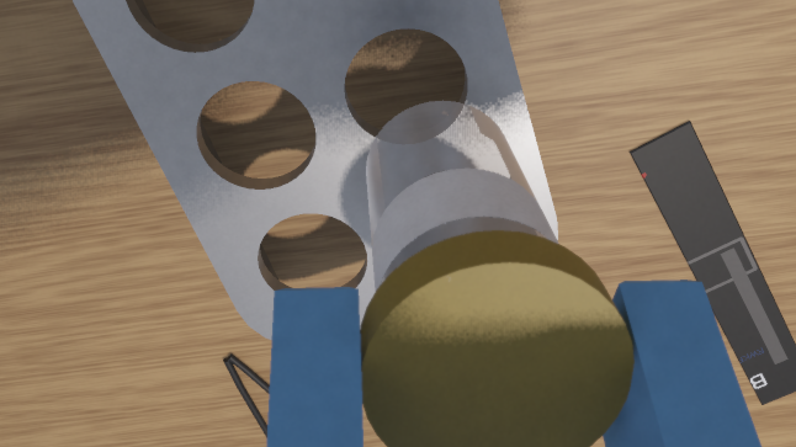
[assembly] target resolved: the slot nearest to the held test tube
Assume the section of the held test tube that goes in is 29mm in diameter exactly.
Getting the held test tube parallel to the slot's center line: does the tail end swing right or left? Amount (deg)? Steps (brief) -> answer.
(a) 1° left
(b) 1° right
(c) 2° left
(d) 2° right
Leading end at (438, 168)
50 mm back along its center line: (476, 306)
If it were straight, that would be at (466, 324)
The difference has a component of 12.5 px right
At about 6.87 px/mm, that's 12.5 / 6.87 = 1.8 mm
Its tail end leans asin(1.8 / 50) = 2° that way, so its leading end points left
Final answer: c
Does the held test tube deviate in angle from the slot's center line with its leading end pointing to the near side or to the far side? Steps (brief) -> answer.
If it were straight, the held test tube would be seen about 28° from end-on
It's seen about 25° from end-on
Its tail end leans 28 - 25 = 3° to the near side, so its leading end points to the far side
Final answer: Far side
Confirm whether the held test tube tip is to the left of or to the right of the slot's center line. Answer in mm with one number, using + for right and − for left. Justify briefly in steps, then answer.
Leading end at (438, 168), slot at (406, 88)
Gap along the axis ≈ 42.0 mm
Pushed straight in, it lands at (424, 88)
Its miss has a component of 17.7 px right
Scale that way ≈ 4.13 px/mm
Offset = 17.7 / 4.13 = 4.3 mm
Final answer: 4.3
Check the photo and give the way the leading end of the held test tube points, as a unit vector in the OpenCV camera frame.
[-0.03, -0.45, 0.89]
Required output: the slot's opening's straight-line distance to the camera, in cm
20.4 cm
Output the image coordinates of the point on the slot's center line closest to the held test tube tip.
(416, 168)
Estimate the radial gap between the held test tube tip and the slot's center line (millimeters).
4.4 mm
